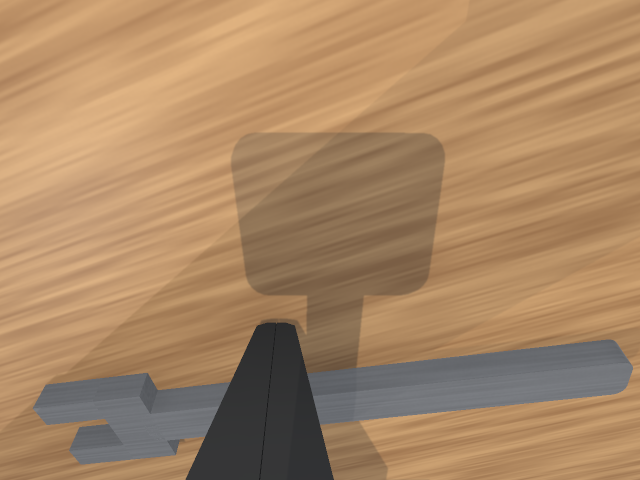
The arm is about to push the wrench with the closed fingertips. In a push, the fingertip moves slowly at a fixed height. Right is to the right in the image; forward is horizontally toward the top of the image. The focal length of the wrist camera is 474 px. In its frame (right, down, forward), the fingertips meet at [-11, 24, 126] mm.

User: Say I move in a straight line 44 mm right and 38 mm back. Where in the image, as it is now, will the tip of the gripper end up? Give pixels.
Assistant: [422, 413]

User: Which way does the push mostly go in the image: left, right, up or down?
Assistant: right

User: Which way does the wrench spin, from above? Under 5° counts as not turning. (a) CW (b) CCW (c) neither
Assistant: a
